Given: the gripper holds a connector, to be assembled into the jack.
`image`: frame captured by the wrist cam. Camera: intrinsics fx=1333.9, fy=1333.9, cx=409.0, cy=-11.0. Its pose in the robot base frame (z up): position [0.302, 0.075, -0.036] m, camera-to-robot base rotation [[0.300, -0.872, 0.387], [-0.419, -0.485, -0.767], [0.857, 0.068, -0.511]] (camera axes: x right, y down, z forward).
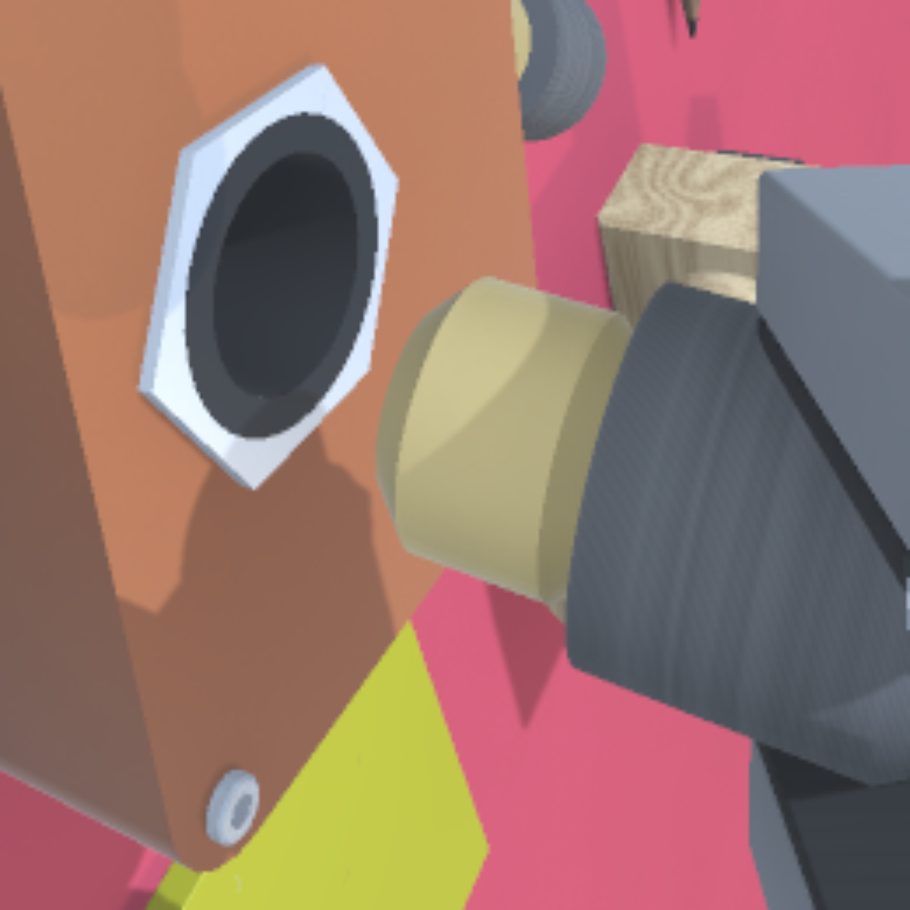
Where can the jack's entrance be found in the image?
(290, 273)
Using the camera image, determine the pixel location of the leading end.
(418, 400)
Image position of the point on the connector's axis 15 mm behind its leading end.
(646, 474)
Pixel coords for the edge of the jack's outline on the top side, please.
(320, 154)
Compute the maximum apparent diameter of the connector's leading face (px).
197
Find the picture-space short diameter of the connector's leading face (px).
63
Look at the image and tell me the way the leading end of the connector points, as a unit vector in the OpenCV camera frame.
[-0.90, -0.17, 0.40]
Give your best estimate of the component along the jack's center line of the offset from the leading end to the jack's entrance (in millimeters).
15.1
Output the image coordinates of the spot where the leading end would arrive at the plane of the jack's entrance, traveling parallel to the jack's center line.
(232, 351)
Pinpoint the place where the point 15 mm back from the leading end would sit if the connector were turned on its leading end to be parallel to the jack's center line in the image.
(640, 458)
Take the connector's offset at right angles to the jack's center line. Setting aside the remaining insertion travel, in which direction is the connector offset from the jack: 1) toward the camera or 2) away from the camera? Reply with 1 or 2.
1
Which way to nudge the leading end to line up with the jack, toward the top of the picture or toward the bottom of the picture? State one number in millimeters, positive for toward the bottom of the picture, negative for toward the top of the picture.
-6.2
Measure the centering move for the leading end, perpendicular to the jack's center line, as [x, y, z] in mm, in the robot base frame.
[6.9, -3.5, 0.0]
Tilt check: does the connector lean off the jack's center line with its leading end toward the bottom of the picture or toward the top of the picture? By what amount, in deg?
3° up
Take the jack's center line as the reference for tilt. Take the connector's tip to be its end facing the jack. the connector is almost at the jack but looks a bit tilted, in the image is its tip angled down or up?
its tip is angled up.
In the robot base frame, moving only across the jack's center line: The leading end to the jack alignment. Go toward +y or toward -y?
-y
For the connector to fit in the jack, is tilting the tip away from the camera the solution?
Yes
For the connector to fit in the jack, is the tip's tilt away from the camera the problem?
No
